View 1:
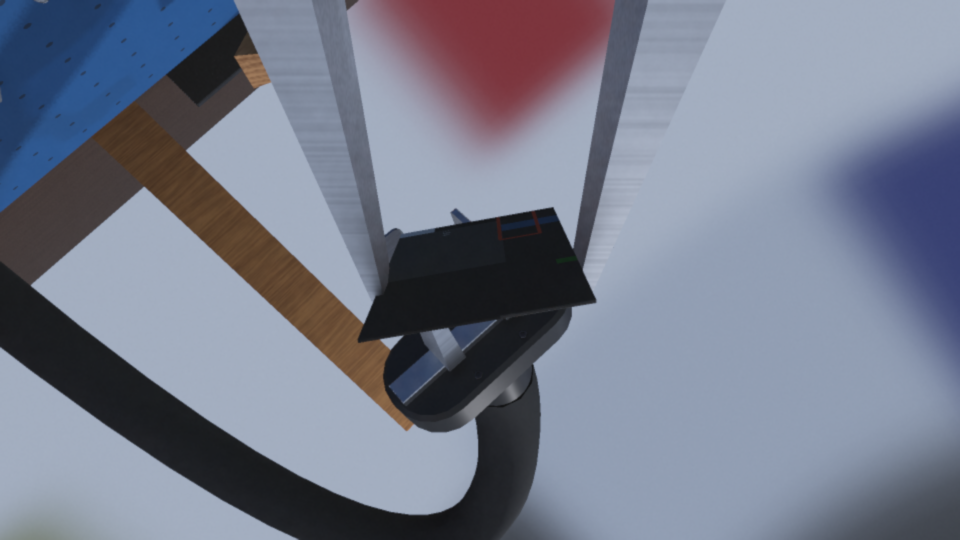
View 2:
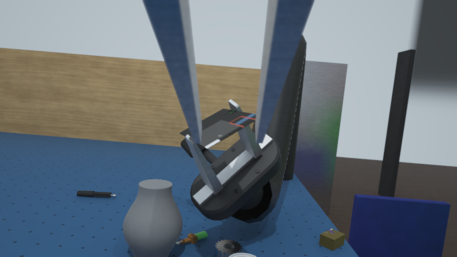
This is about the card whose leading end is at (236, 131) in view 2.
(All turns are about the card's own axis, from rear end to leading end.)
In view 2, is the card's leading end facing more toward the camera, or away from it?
Toward
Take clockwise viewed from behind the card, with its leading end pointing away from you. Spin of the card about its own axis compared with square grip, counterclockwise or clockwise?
Counterclockwise
